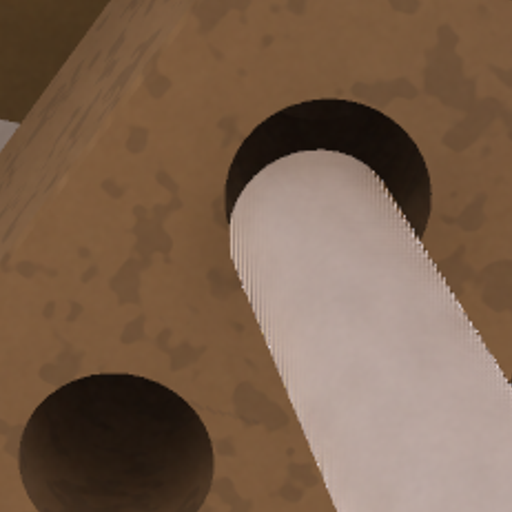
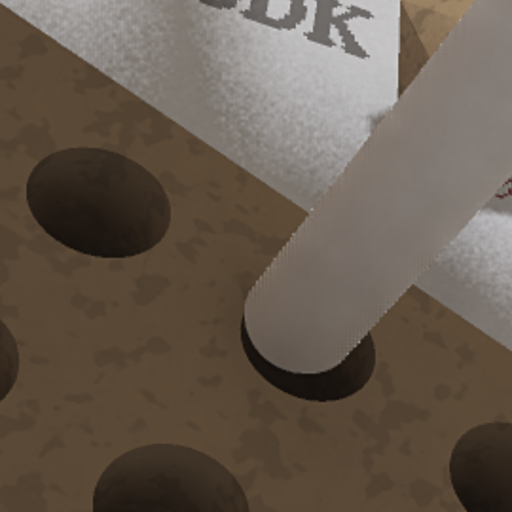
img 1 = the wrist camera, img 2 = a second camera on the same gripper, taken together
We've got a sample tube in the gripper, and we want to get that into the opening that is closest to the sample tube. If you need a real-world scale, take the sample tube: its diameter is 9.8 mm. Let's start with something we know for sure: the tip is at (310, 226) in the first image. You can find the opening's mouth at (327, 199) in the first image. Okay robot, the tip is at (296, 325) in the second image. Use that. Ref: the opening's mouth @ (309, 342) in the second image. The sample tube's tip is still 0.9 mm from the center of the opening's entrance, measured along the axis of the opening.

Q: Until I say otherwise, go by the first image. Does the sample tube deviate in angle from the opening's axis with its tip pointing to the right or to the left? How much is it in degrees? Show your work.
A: Tip at (310, 226)
30 mm back along its center line: (423, 445)
If it were straight, that would be at (318, 455)
The difference has a component of 105.5 px to the right
At about 21.49 px/mm, that's 105.5 / 21.49 = 4.9 mm
Its rear end leans asin(4.9 / 30) = 9° that way, so its tip points to the left
=> left, 9 degrees

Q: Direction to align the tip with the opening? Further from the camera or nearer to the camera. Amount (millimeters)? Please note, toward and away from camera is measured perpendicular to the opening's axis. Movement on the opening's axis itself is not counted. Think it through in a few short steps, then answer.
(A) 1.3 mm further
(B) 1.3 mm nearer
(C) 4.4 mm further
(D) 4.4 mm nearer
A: The first image: tip at (310, 226), opening at (327, 199)
The second image: tip at (296, 325), opening at (309, 342)
Let g be the gap along the axis, d the offset away from the first image's camera, and s the offset to the right in the first image
s ≈ -1.1 mm
In the first image it looks 1.5 mm out along the axis: 0.34 g + 0.94 d + 0.01 s = 1.5
In the second image it looks 0.7 mm out along the axis: 0.65 g - 0.42 d - 0.63 s = 0.7
Solving: g = 0.9 mm, d = 1.3 mm
=> B

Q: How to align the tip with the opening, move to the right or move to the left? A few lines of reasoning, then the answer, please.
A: Tip at (310, 226), opening at (327, 199)
Gap along the axis ≈ 0.9 mm
Pushed straight in, it lands at (310, 221)
Its miss has a component of 18.9 px to the left
Scale that way ≈ 17.28 px/mm
Offset = 18.9 / 17.28 = 1.1 mm
=> right

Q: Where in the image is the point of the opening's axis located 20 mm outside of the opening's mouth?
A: (335, 336)

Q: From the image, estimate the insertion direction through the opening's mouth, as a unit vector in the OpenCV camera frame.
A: [0.00, -0.48, 0.88]

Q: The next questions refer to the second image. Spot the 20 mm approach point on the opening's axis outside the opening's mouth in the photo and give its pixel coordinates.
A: (396, 198)

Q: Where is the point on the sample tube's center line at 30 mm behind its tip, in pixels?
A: (444, 150)

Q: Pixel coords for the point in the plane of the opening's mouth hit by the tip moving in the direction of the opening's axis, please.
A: (292, 331)

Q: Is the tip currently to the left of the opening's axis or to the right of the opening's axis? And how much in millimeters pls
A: left, 1.7 mm

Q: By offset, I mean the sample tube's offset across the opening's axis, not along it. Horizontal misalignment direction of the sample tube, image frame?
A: left
